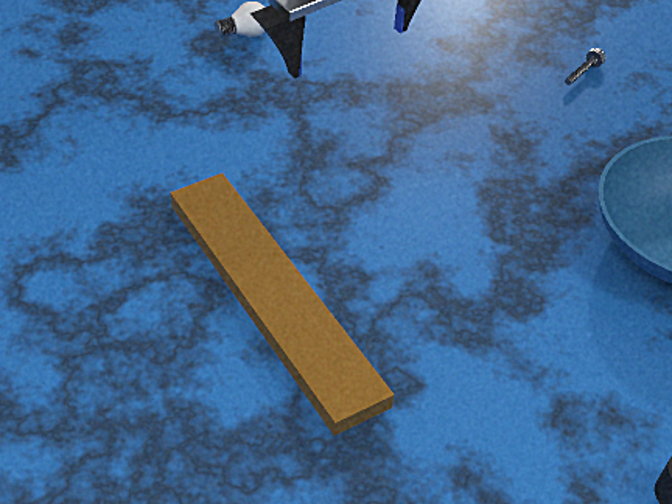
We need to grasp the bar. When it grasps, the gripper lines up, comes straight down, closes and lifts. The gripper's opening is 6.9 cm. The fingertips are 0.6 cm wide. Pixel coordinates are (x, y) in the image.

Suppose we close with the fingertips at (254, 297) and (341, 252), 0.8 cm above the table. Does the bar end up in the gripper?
No
